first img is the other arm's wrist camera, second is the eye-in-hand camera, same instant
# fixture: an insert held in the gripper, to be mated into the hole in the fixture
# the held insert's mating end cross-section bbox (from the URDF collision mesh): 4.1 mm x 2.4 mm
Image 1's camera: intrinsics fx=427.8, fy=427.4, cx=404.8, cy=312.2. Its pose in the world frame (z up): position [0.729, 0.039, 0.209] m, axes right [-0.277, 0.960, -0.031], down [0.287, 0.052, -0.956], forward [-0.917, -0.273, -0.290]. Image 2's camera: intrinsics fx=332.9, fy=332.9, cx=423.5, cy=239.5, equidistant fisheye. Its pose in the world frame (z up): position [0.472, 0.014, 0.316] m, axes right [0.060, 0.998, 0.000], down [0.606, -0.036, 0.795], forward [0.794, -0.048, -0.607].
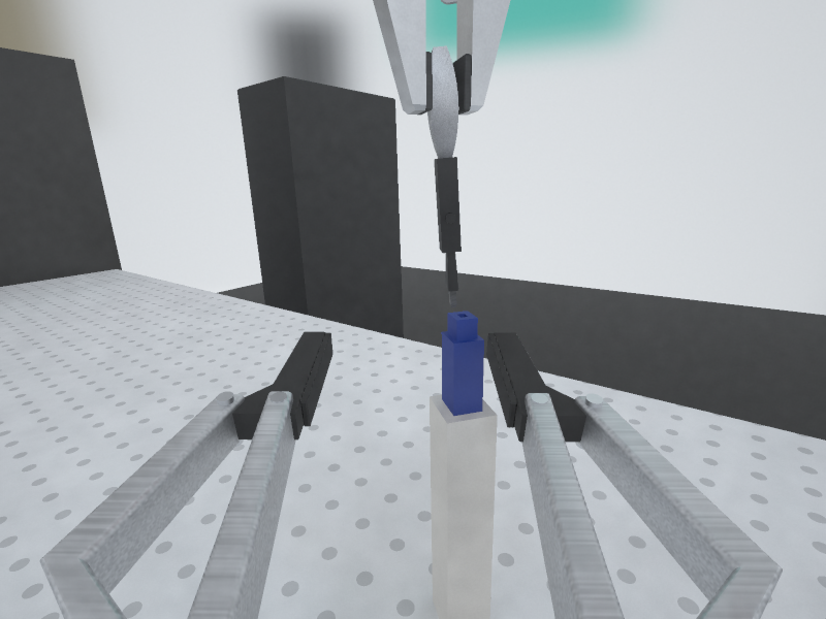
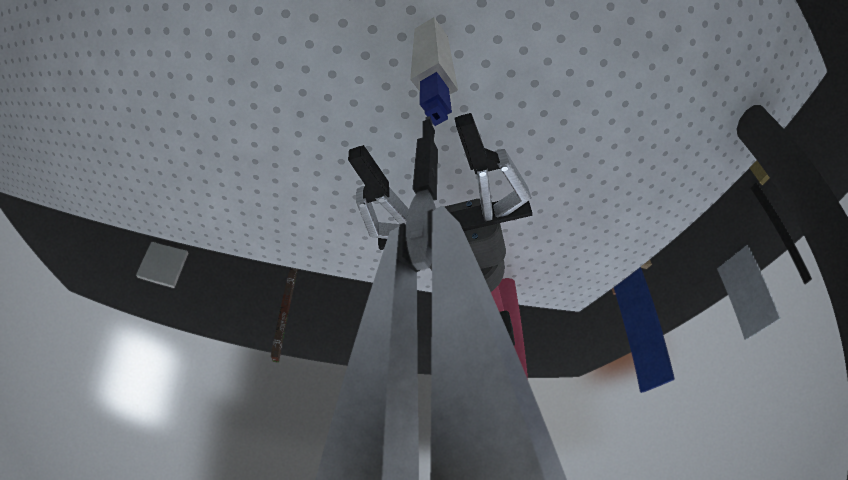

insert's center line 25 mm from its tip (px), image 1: (449, 244)
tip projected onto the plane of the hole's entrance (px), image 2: (429, 115)
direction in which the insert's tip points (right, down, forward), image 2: [0.04, -0.82, 0.57]

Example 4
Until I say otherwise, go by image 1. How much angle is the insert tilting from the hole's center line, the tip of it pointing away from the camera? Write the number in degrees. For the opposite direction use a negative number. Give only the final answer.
2

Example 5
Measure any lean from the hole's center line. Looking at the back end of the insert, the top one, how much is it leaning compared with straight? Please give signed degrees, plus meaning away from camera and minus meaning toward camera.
-2°
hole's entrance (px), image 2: (436, 116)
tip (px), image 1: (453, 306)
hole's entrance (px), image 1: (462, 315)
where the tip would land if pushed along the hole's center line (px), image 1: (453, 314)

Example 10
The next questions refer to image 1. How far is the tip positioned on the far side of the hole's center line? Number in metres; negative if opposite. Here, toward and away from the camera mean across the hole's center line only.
0.002
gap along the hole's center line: 0.003 m
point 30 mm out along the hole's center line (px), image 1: (463, 239)
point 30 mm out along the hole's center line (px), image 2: (438, 148)

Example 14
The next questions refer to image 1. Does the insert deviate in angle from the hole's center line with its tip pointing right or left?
right
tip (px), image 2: (429, 118)

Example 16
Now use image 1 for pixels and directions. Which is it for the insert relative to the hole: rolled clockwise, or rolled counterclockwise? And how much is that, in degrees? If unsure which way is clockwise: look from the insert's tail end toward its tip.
Can't tell exactly from this view: somewhere between 35° clockwise and 2° counterclockwise. I'd look again from closer, or from another side.
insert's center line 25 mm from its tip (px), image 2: (427, 147)

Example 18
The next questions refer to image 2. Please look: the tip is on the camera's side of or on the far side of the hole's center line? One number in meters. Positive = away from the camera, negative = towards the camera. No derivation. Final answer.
-0.001
